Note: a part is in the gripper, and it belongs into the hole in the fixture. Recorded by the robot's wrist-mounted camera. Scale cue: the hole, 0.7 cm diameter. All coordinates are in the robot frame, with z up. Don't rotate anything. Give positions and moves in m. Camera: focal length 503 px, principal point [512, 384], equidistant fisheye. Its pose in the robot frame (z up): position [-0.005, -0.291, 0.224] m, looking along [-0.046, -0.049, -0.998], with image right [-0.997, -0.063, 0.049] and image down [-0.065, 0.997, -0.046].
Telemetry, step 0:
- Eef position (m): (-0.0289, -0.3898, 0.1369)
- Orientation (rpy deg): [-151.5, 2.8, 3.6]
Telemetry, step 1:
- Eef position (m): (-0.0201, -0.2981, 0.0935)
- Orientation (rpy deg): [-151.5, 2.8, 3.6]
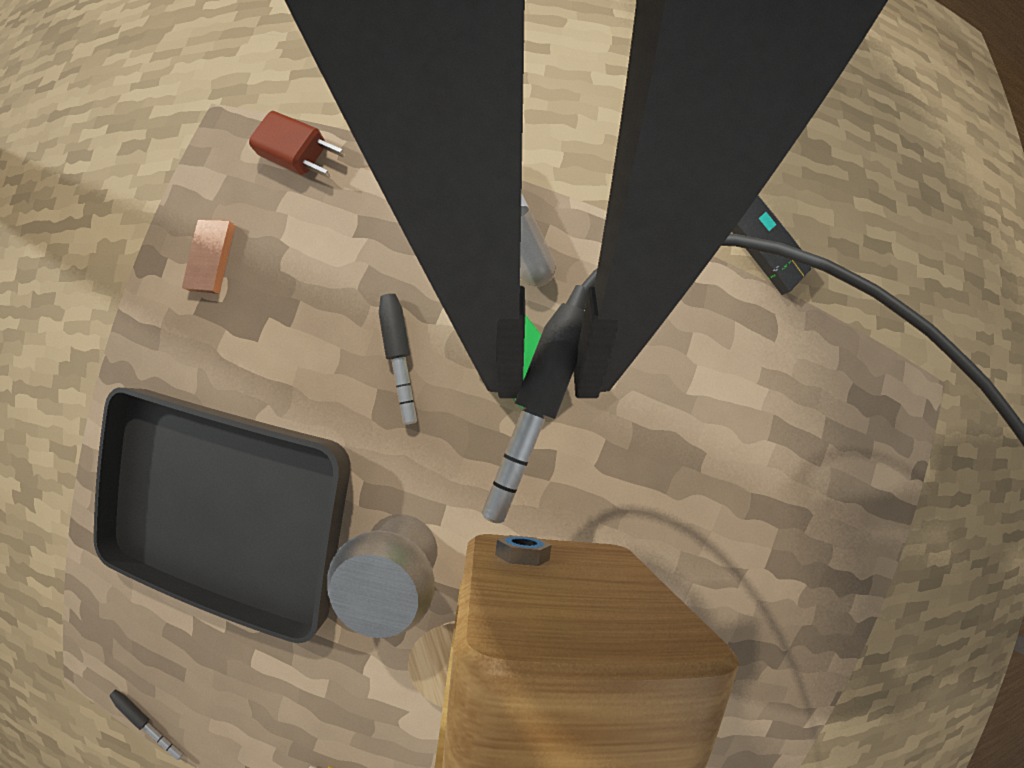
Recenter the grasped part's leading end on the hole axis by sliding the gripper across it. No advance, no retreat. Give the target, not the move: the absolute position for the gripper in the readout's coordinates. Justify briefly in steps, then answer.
Now at (-0.0201, -0.2981, 0.0935)
Move by (-0.0092, 0.0005, -0.0012)
x: -0.0201 - 0.0092 = -0.0293
y: -0.2981 + 0.0005 = -0.2976
z: 0.0935 - 0.0012 = 0.0923
Final answer: (-0.0293, -0.2976, 0.0923)

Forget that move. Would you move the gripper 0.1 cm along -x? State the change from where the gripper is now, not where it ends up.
(-0.0010, 0.0000, 0.0000)

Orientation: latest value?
[-151.5, 2.8, 3.6]

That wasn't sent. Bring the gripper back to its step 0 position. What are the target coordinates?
(-0.0289, -0.3898, 0.1369)
